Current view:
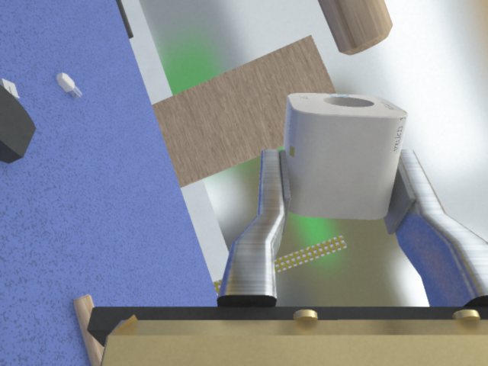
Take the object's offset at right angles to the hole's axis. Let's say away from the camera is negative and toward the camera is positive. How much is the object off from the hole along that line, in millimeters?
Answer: +4 mm
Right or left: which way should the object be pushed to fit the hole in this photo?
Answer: It should be pushed to the left.
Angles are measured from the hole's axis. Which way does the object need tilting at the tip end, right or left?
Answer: Left
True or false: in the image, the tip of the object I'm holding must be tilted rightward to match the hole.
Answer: False
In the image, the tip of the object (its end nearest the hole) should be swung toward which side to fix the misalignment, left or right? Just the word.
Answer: left
